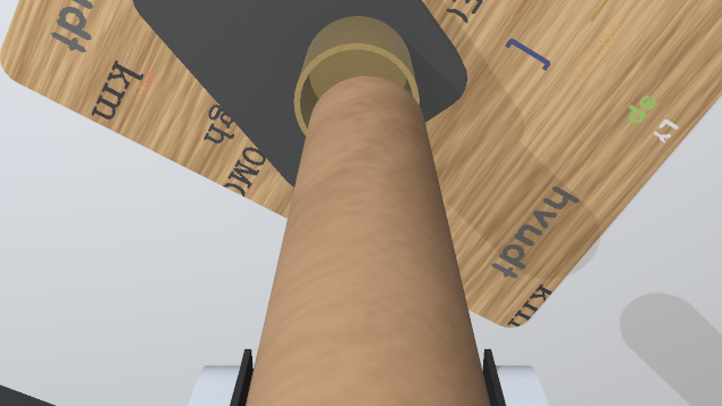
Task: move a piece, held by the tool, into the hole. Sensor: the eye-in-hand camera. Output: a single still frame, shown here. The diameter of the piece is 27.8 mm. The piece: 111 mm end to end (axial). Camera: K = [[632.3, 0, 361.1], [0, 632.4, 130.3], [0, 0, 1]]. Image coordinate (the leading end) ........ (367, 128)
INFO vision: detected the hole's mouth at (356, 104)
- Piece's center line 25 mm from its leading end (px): (367, 174)
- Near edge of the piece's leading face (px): (368, 81)
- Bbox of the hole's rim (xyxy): [300, 49, 413, 155]
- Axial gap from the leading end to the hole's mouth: 25.3 mm
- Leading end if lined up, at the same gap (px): (355, 140)
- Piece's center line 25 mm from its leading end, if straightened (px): (367, 174)
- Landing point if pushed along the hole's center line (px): (366, 94)
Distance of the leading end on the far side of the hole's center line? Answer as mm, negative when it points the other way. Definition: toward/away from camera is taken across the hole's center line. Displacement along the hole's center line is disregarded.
-3.2
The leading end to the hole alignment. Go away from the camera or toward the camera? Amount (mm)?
Away, 3.2 mm
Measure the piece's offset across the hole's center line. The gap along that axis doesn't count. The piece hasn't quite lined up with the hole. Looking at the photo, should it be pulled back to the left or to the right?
It should be pulled back to the left.
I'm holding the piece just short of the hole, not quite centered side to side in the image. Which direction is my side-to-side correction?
Leftward.
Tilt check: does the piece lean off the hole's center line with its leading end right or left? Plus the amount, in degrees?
0°
